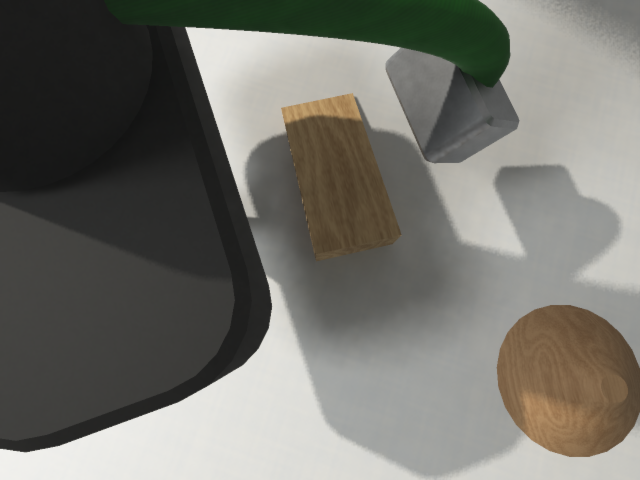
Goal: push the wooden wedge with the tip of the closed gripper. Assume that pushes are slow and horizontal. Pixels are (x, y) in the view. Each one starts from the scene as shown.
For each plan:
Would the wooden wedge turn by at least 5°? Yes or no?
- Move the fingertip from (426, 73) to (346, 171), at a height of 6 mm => Yes
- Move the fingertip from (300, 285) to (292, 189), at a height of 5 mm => No
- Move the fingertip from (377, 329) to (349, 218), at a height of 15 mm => No
